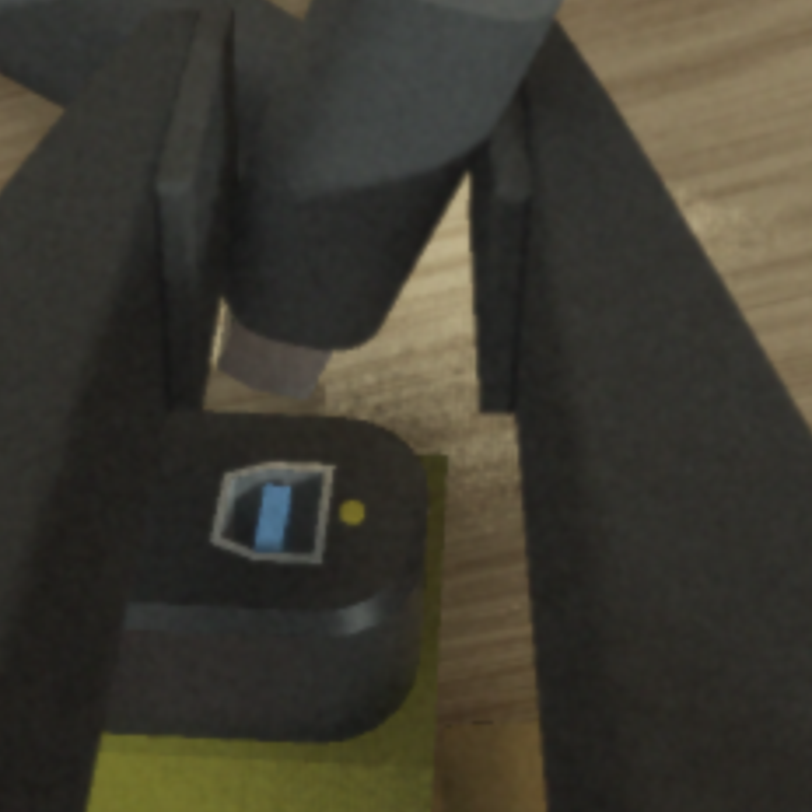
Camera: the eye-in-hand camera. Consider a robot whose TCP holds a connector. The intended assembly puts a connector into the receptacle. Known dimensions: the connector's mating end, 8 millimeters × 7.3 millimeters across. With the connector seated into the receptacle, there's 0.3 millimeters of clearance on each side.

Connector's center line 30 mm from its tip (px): (378, 108)
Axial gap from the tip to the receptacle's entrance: 1.89 cm
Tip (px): (266, 346)
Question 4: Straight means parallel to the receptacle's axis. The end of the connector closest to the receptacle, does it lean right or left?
It leans left.
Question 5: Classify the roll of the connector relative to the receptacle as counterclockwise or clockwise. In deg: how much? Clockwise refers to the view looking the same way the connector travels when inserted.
Counterclockwise, 3°
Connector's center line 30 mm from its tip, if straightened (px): (254, 22)
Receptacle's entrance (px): (272, 510)
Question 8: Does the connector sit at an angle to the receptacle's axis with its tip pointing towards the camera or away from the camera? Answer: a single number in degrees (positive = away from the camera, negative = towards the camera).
15
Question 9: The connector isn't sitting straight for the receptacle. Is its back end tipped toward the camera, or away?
Toward
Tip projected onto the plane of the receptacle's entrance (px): (272, 509)
